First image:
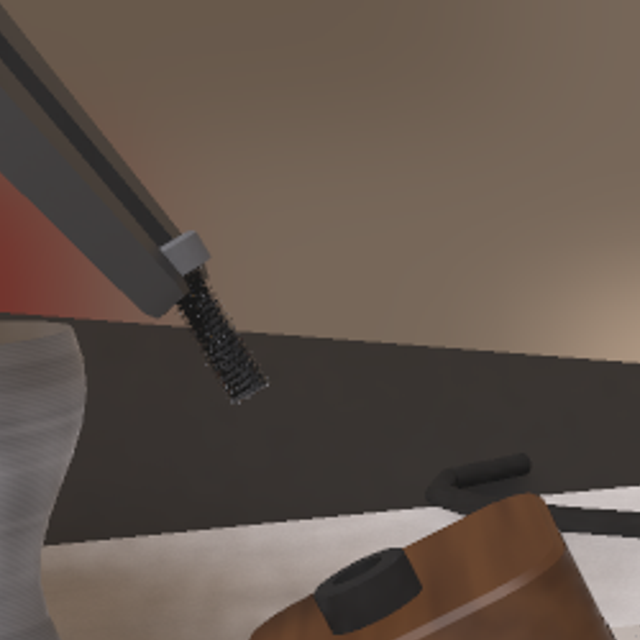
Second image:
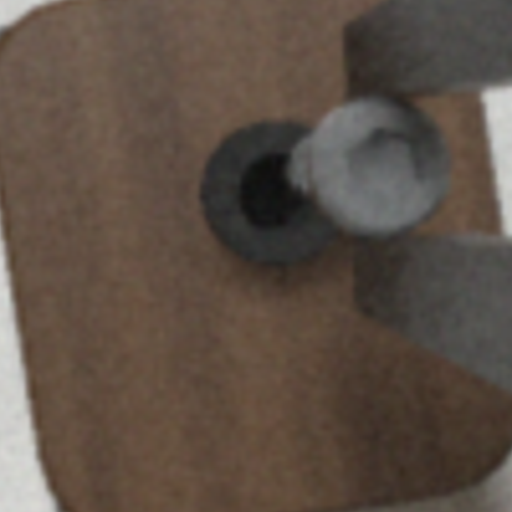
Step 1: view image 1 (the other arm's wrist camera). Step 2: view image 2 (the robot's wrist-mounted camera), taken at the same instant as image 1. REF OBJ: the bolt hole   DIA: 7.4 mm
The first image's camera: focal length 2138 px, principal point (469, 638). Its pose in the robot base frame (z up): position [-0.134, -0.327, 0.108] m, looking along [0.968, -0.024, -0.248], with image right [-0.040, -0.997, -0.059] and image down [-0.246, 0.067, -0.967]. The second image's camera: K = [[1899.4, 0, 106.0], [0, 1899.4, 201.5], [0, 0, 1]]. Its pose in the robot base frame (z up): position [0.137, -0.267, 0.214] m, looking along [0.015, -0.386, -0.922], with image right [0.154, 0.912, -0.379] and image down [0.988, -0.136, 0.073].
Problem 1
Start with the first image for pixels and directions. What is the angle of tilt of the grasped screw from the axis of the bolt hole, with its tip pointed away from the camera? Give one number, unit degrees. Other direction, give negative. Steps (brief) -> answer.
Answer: If it were straight, the grasped screw would be seen about 85° from end-on
It's seen about 85° from end-on
Its tail end leans 85 - 85 = 0°
Answer: 0

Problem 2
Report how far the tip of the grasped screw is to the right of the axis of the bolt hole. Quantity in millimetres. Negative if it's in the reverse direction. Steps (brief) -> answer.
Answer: Tip at (250, 394), bolt hole at (357, 570)
Gap along the axis ≈ 27.0 mm
Pushed straight in, it lands at (348, 577)
Its miss has a component of 10.8 px to the left
Scale that way ≈ 7.63 px/mm
Offset = 10.8 / 7.63 = 1.4 mm
Answer: -1.4

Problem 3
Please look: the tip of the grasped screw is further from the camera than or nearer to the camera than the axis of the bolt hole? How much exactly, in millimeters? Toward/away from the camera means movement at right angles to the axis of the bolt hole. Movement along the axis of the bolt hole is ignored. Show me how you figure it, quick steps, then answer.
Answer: Tip at (250, 394), bolt hole at (357, 570)
Gap along the axis ≈ 27.0 mm
Pushed straight in, it lands at (348, 577)
Its miss has a component of 2.3 px nearer to the camera
Scale that way ≈ 1.44 px/mm
Offset = 2.3 / 1.44 = 1.6 mm
Answer: nearer, 1.6 mm

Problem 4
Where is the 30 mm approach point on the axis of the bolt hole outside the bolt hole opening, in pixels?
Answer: (249, 367)

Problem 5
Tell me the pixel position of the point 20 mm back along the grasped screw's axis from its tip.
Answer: (168, 256)

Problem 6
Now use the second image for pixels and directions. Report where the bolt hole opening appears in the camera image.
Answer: (278, 193)

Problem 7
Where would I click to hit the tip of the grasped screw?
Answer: (326, 170)

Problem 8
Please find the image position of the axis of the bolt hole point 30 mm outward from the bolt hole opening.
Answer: (318, 195)

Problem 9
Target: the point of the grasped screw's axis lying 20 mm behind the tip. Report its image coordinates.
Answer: (379, 167)

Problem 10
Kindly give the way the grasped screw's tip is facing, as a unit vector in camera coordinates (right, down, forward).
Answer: [-0.06, -0.01, 1.00]

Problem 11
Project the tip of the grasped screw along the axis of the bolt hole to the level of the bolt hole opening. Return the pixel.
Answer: (288, 171)

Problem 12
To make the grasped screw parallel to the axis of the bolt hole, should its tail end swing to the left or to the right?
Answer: left

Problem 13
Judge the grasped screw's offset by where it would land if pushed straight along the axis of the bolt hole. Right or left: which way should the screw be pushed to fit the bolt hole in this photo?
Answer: It should be pushed to the left.
